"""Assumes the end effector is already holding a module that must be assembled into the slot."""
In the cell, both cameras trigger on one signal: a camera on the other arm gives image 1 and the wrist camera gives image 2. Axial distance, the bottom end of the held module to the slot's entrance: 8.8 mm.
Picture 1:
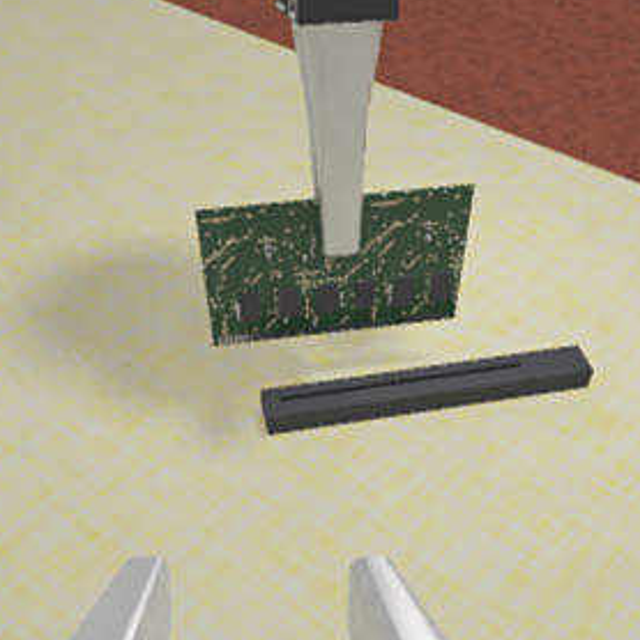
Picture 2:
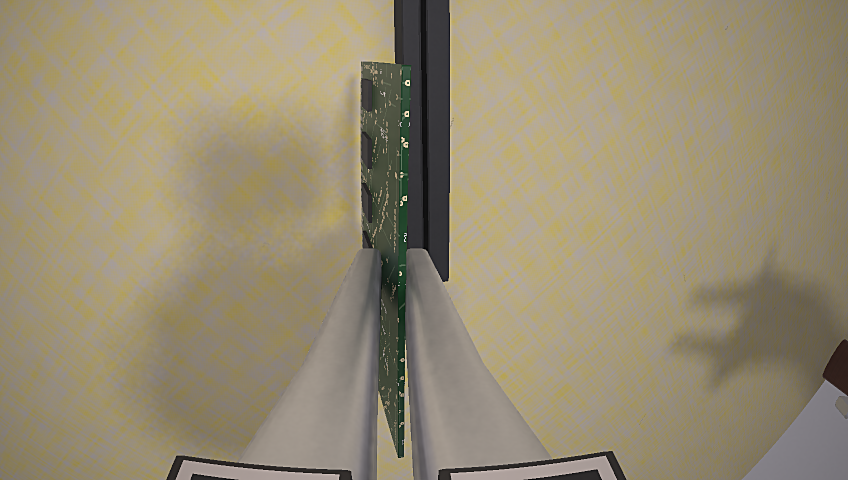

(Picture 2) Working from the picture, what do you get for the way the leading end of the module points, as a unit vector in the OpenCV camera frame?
[-0.26, -0.40, 0.88]
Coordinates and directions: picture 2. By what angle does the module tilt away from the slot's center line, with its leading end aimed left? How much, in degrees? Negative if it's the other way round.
-3
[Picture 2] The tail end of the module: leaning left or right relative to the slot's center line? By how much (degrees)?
3° left
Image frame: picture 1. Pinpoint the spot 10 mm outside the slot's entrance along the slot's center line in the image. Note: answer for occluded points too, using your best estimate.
(405, 360)
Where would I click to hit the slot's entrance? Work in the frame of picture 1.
(403, 380)
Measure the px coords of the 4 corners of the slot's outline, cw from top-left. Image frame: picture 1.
(285, 395), (514, 362), (516, 366), (286, 399)
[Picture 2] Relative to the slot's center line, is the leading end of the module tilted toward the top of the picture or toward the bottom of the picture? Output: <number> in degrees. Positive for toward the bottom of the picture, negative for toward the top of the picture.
-1
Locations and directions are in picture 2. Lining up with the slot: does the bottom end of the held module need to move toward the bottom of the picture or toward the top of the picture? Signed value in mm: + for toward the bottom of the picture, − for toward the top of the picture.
-21.3
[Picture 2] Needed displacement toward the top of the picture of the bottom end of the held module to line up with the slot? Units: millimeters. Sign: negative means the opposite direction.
21.3
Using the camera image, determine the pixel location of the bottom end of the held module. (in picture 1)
(335, 331)
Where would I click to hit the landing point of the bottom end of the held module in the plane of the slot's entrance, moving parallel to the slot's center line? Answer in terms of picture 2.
(359, 208)
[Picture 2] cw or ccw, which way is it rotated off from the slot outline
cw
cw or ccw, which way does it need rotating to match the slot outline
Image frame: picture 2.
ccw
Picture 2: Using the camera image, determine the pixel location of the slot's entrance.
(424, 138)
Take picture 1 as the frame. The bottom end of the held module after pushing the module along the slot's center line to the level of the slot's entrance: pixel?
(335, 349)
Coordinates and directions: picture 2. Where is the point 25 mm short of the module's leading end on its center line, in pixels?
(378, 252)
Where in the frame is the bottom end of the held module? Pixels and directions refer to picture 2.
(364, 217)
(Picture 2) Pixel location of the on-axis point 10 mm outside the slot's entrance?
(435, 144)
